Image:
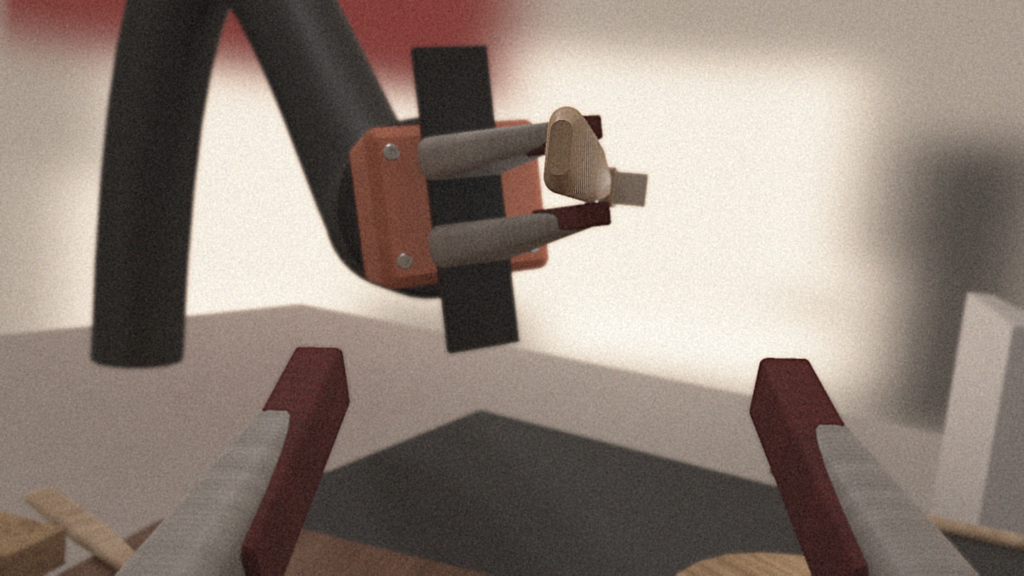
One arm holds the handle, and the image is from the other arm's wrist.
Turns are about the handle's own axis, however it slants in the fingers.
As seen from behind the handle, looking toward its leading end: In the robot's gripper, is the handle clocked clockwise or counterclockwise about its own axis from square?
Counterclockwise
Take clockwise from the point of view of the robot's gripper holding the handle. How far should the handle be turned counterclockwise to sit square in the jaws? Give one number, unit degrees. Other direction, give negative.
-11.8
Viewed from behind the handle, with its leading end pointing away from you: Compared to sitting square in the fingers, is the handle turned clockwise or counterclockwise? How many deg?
11.8° counterclockwise
